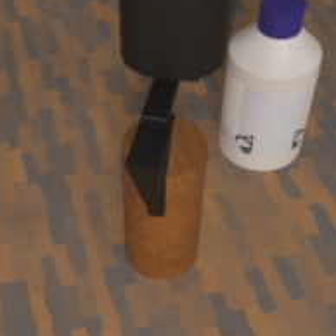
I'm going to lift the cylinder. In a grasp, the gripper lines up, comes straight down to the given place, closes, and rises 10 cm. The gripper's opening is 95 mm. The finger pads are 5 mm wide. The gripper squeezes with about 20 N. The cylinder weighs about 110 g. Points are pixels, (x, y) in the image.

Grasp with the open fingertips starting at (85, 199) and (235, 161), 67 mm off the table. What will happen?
It's held firmly, and lifts cleanly.
